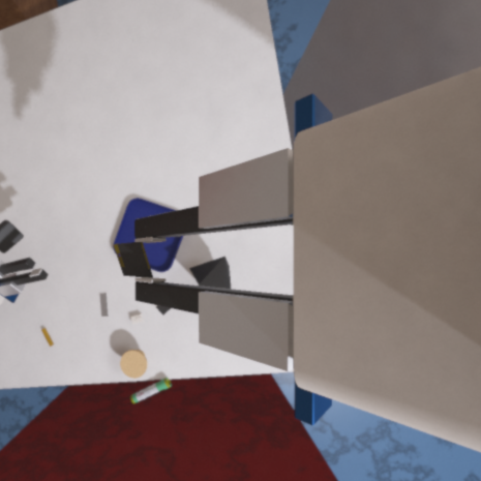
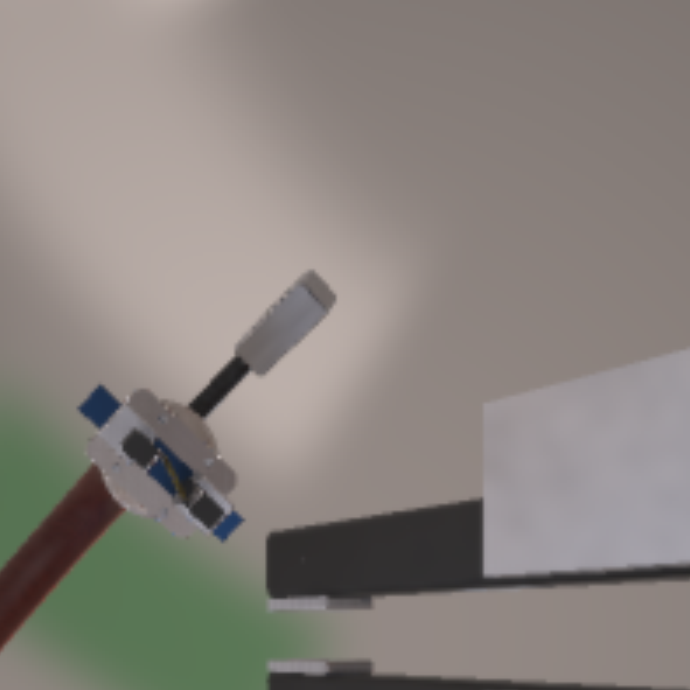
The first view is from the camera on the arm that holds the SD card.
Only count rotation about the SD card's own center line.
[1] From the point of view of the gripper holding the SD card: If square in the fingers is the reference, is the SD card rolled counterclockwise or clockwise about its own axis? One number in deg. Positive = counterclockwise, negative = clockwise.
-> 21.5
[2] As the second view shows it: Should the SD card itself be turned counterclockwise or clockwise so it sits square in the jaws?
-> counterclockwise
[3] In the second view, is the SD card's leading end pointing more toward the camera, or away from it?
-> toward
